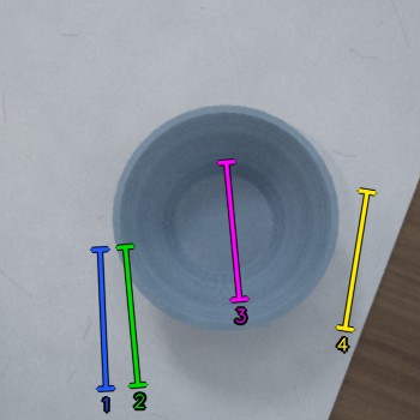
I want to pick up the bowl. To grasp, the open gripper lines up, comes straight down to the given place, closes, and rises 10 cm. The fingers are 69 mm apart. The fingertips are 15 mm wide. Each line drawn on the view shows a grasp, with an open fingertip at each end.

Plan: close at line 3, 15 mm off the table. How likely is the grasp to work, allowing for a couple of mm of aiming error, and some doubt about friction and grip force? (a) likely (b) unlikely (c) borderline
b
